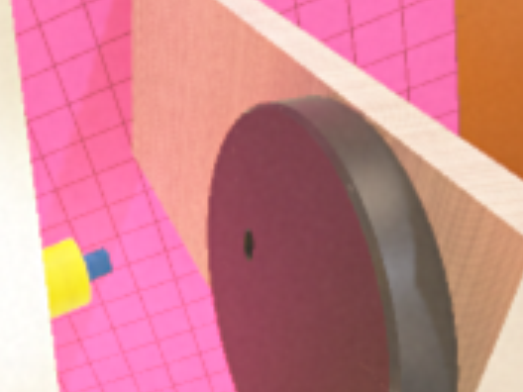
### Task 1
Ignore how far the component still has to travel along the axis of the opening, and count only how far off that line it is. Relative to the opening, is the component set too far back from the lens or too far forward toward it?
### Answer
Too far forward toward the lens, 7 mm.
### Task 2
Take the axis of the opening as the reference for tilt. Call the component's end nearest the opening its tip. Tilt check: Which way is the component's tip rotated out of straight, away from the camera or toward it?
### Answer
The tip is rotated 16° away from the camera.
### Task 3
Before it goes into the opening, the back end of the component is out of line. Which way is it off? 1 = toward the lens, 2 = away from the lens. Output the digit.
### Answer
1
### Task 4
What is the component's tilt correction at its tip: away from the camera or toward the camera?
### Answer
The tip needs 16° toward the camera.
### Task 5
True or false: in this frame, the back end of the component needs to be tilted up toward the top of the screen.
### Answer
True
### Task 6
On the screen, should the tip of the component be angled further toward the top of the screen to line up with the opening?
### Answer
No
